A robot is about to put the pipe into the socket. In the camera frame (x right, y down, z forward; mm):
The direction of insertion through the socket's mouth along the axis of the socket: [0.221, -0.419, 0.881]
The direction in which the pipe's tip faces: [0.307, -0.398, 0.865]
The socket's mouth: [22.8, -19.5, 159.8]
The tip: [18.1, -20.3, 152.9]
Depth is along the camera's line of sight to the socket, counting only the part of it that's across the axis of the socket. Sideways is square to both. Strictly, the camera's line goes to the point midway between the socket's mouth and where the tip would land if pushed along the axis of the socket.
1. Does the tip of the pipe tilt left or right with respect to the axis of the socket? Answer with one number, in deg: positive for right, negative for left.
5
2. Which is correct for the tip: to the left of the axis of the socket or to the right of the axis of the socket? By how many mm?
Left, 4 mm
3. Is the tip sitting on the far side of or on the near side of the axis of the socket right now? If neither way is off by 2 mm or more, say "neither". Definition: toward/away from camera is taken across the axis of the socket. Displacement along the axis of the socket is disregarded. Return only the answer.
Near side
